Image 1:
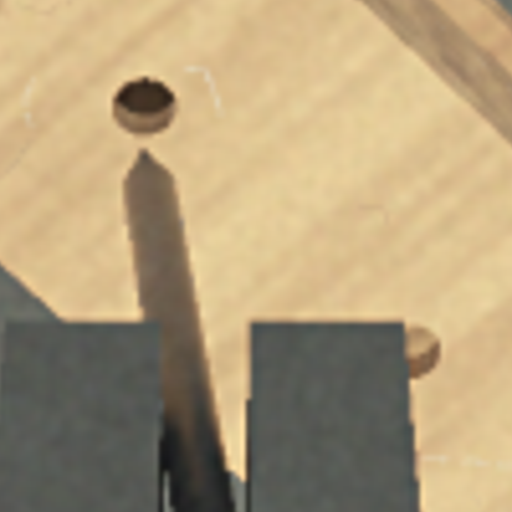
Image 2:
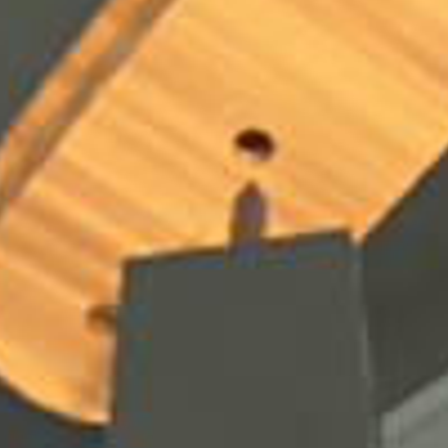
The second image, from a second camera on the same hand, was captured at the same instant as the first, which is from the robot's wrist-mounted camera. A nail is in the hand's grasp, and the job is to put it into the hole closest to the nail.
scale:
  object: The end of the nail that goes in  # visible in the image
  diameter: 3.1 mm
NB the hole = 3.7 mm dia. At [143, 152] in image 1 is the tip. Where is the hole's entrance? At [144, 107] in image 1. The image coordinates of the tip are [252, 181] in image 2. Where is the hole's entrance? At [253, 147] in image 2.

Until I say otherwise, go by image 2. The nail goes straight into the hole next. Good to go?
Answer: Not yet. Tilt the nail's rear end 2° to the right and 5° away from the viewer, pivoting on its tip. Then slide it straight in.

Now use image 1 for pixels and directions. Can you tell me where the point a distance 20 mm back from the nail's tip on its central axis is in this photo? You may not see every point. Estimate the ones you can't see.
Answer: [172, 325]

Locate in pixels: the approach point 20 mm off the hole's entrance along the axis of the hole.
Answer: [139, 282]

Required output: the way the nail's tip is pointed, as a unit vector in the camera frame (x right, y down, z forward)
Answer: [-0.09, -0.35, 0.93]

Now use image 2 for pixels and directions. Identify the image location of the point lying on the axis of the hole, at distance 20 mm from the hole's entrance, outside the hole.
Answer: [254, 277]

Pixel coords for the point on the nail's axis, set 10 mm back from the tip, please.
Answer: [247, 237]

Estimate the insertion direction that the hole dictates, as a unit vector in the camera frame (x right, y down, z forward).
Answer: [0.01, -0.55, 0.84]

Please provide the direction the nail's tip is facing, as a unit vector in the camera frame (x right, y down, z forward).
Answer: [0.05, -0.48, 0.88]

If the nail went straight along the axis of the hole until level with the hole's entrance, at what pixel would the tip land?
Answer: [252, 147]

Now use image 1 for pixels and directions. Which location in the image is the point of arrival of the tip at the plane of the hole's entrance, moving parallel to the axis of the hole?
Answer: [144, 105]
